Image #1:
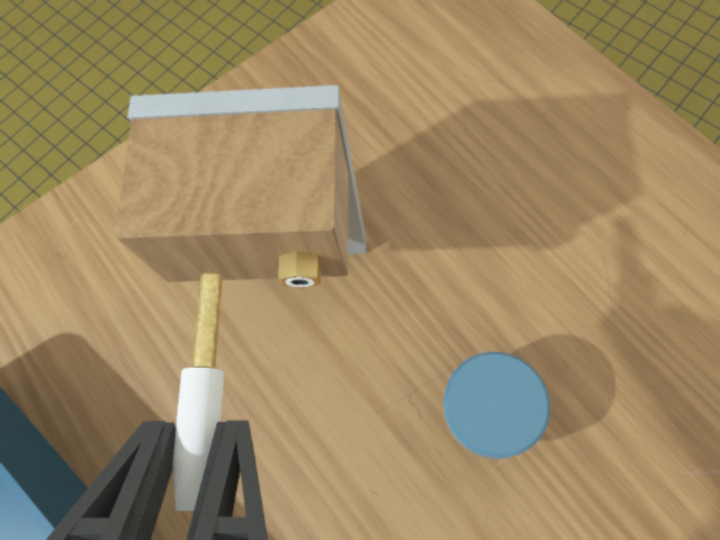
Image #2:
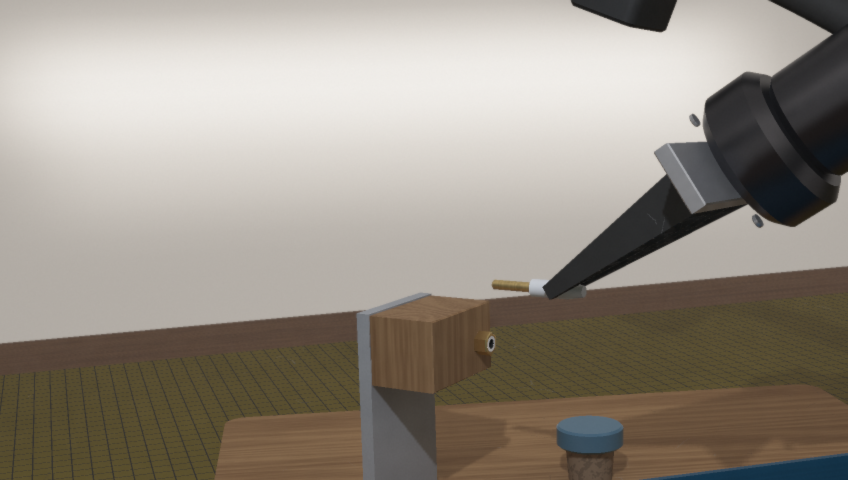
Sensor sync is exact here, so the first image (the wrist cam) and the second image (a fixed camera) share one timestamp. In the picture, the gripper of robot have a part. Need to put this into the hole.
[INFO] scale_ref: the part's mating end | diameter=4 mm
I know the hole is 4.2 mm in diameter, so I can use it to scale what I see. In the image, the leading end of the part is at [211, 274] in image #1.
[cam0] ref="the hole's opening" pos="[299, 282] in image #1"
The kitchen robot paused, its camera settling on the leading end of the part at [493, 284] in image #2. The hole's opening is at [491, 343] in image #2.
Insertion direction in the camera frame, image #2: [-0.85, -0.05, 0.53]
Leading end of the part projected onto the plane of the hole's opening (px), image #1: [215, 235]
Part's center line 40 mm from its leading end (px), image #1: [191, 508]
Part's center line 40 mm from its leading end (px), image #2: [583, 291]

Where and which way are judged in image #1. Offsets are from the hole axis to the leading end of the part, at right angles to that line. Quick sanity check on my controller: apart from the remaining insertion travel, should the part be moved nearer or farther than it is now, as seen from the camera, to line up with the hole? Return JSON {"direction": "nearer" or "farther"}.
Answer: {"direction": "farther"}

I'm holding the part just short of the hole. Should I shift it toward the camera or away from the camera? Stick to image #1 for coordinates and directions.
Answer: I should shift it away from the camera.
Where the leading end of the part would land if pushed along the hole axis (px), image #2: [476, 283]
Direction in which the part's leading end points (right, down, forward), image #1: [-0.01, -0.93, 0.36]
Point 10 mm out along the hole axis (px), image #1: [298, 324]
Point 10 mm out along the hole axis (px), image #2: [512, 346]

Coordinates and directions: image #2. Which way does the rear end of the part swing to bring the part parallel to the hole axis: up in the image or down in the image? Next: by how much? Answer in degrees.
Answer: 0.0°
